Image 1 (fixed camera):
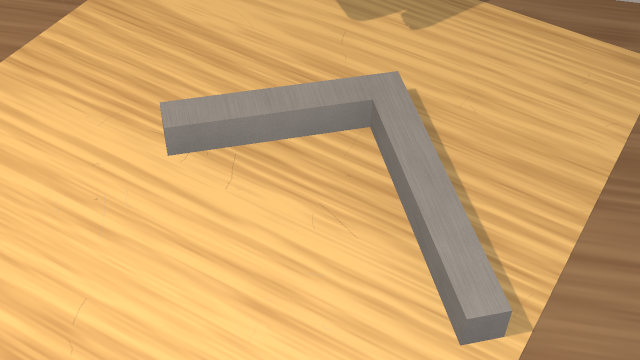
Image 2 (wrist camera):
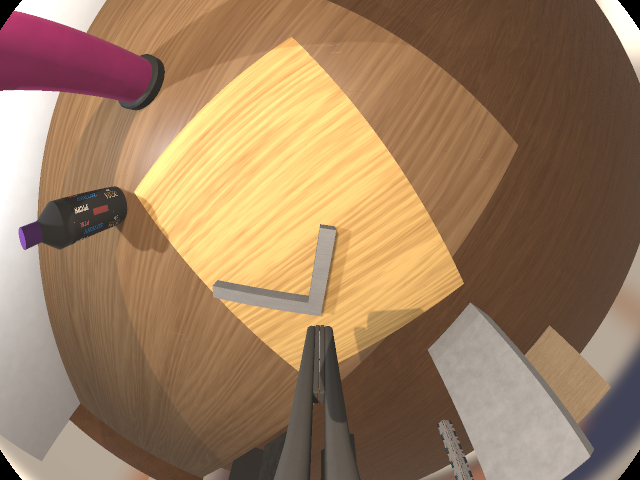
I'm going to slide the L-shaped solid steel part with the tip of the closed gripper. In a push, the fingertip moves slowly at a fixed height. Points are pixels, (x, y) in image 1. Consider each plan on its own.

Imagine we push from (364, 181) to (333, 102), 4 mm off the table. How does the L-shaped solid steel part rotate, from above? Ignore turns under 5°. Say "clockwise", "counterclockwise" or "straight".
straight

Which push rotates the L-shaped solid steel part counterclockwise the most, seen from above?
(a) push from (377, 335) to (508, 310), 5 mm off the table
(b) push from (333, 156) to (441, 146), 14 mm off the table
(a)

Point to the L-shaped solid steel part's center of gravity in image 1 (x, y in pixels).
(358, 159)

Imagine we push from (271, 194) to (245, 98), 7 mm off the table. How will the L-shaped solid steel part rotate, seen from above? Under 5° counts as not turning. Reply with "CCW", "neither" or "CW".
CW

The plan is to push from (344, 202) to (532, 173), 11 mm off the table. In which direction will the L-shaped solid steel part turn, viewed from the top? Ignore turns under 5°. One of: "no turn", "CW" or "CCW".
CCW

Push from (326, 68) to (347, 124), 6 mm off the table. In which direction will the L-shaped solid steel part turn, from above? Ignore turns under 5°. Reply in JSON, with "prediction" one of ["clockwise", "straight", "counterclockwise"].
{"prediction": "straight"}

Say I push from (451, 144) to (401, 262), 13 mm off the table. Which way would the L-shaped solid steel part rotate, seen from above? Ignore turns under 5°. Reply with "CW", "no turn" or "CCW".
CW

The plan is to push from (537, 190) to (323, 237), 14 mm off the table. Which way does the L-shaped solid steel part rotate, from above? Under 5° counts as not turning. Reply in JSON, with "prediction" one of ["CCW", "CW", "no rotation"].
{"prediction": "CW"}

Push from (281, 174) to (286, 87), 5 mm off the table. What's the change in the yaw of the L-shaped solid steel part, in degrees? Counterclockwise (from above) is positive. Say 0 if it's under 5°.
-17

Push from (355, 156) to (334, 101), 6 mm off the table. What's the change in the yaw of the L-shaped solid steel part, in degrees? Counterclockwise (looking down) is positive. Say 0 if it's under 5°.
0
